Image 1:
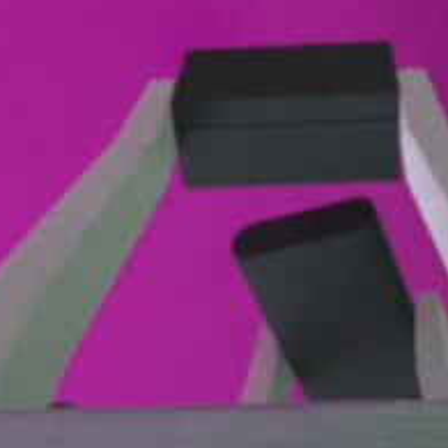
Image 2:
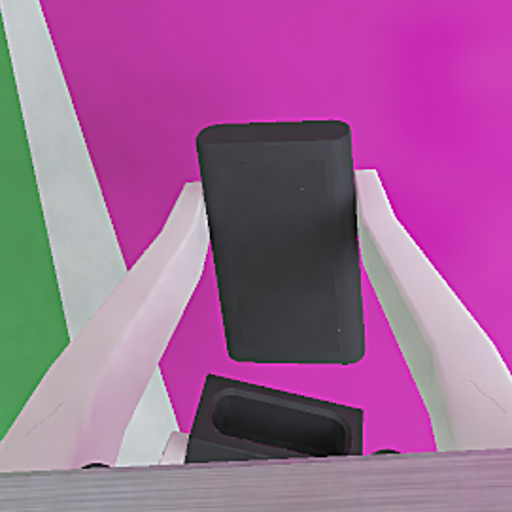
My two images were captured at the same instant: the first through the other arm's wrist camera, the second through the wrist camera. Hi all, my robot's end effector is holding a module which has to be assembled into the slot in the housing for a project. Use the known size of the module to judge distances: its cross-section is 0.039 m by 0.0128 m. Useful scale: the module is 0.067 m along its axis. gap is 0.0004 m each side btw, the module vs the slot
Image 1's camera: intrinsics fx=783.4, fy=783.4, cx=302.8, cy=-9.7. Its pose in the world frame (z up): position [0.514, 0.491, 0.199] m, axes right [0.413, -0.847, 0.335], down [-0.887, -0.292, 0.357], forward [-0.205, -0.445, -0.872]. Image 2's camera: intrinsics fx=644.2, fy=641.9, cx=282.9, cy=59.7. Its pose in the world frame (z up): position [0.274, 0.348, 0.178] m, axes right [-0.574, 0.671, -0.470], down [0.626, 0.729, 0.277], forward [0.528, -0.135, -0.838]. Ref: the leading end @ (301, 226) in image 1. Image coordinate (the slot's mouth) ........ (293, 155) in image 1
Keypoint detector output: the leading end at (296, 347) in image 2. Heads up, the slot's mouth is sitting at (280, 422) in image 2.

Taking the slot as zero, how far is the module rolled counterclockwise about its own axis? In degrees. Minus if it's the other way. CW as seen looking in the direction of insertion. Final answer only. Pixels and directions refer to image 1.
-0.1

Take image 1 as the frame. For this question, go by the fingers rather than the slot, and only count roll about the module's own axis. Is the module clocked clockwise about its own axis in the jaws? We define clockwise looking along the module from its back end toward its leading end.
yes

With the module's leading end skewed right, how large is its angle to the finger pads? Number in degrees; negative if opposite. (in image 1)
0.0

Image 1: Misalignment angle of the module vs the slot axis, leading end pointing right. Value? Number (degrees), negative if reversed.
-15.5

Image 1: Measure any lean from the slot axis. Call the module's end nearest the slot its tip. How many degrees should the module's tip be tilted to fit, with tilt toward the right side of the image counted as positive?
15.5°

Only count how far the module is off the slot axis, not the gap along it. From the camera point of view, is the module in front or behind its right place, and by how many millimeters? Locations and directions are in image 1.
Behind, 4.0 mm

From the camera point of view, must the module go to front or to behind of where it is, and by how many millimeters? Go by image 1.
To front, 4.0 mm

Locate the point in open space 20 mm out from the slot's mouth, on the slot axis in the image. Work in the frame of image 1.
(298, 221)

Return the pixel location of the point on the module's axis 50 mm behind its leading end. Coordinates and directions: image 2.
(279, 192)

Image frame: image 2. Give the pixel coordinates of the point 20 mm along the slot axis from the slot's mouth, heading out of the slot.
(292, 372)

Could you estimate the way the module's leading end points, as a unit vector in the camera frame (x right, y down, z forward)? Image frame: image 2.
[0.09, 0.94, 0.31]

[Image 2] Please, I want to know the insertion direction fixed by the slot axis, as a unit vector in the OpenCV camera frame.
[-0.17, 0.91, 0.37]

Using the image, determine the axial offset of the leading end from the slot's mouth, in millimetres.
25.2 mm

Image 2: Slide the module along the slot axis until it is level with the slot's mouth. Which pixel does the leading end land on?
(281, 410)

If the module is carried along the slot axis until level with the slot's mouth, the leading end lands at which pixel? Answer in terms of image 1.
(294, 145)
